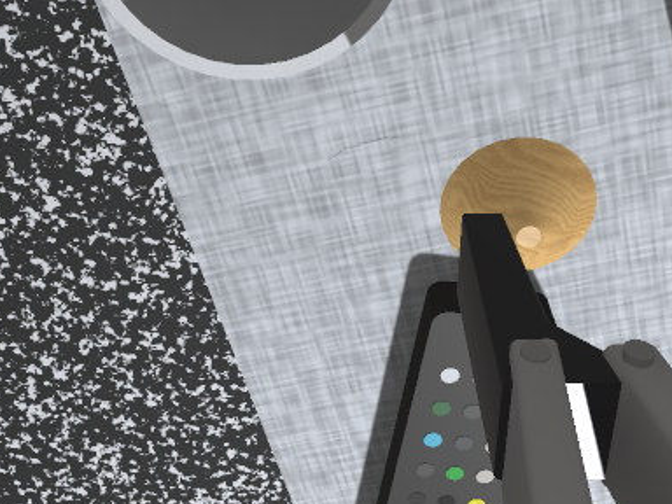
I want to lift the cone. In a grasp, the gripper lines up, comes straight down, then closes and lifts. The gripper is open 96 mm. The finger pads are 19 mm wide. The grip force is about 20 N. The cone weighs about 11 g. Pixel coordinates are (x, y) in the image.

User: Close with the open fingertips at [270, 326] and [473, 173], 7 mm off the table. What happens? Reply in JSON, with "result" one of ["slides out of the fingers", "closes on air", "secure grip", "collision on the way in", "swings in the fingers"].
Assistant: {"result": "collision on the way in"}
